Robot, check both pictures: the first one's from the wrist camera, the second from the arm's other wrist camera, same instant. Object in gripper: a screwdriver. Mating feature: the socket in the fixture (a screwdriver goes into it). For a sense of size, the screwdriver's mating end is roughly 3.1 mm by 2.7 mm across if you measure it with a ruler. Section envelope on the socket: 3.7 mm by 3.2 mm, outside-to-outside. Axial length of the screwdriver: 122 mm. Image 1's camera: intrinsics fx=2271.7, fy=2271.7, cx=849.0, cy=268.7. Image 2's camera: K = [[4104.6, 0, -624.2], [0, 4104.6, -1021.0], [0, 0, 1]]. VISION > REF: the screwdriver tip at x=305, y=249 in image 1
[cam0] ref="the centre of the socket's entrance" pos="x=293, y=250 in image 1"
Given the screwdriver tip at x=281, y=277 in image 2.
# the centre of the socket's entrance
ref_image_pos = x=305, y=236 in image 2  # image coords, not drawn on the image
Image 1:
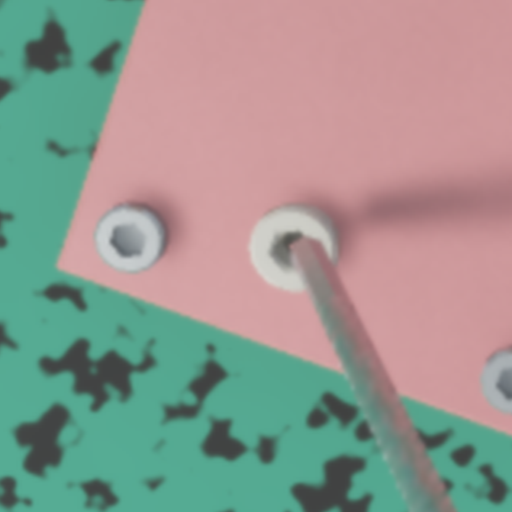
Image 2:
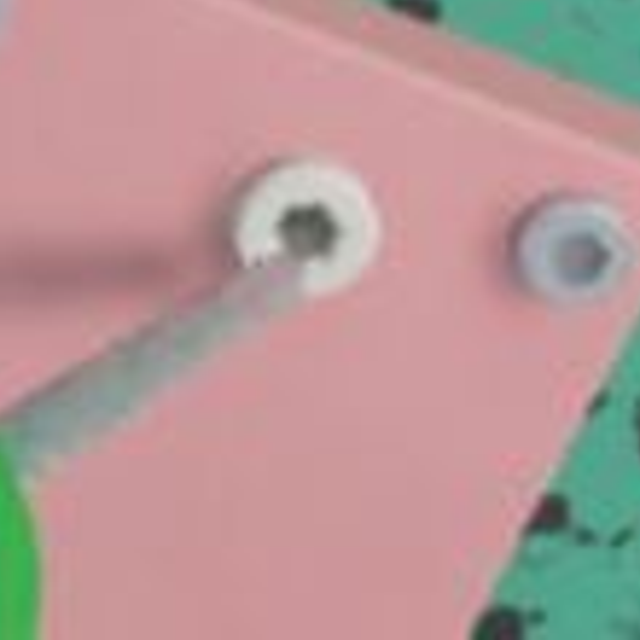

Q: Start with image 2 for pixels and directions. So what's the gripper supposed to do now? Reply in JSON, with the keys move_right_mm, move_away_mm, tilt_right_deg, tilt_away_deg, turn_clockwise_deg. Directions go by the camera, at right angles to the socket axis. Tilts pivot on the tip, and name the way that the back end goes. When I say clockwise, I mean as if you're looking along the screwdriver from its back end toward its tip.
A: {"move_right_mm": 1.9, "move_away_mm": -0.2, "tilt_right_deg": 15, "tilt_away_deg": 27, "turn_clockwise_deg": 22}
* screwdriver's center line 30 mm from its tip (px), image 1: x=404, y=452
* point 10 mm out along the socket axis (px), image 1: x=269, y=279
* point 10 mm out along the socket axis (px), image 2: x=341, y=340
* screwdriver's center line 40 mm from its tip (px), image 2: x=67, y=414
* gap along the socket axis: 2.8 mm
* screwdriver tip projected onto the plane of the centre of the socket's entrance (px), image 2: x=272, y=249
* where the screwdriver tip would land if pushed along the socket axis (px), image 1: x=312, y=241

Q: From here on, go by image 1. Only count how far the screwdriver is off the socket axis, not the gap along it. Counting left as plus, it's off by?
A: -1.7 mm
